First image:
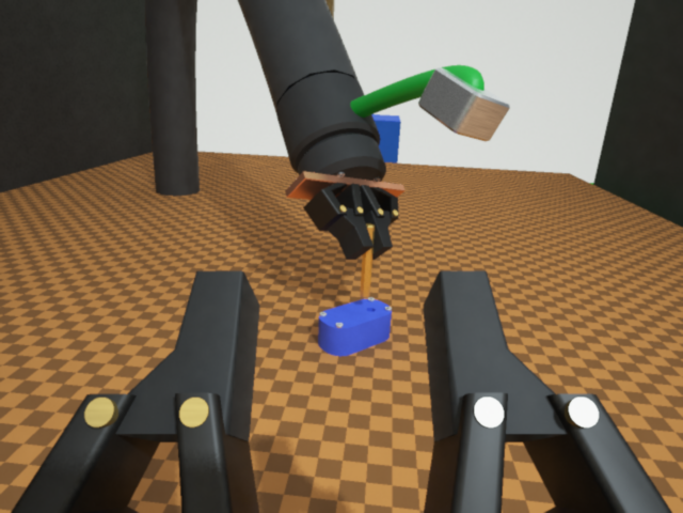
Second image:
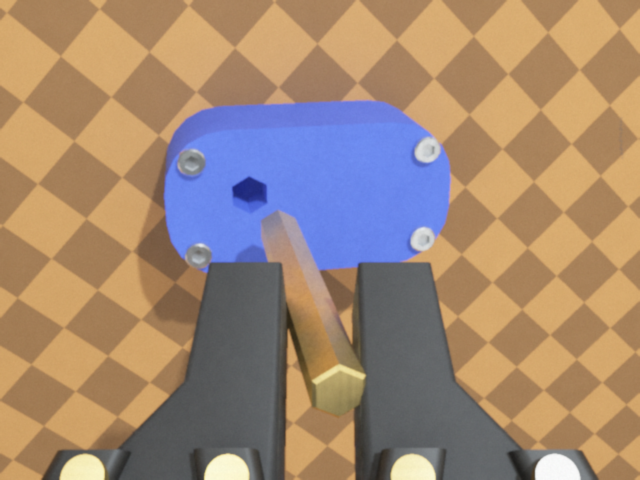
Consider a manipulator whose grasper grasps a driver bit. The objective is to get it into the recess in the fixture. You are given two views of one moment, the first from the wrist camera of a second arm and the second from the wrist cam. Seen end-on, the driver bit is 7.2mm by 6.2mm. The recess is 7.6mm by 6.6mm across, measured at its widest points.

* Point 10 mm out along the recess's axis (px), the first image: [371, 297]
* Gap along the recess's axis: 10 mm

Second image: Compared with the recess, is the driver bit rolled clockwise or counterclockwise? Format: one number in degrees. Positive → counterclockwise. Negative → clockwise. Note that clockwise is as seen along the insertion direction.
0
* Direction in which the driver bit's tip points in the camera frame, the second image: [-0.18, -0.37, 0.91]
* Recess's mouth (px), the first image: [370, 309]
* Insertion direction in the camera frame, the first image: [-0.04, 0.94, 0.34]
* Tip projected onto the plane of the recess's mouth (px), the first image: [363, 309]
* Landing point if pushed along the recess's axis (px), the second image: [271, 208]
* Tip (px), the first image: [364, 296]

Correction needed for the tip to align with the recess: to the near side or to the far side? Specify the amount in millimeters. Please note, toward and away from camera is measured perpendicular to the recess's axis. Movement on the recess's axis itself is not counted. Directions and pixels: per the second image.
Near side, 4 mm
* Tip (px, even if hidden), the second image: [277, 227]
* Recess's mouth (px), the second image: [249, 195]
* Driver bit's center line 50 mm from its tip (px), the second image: [333, 376]
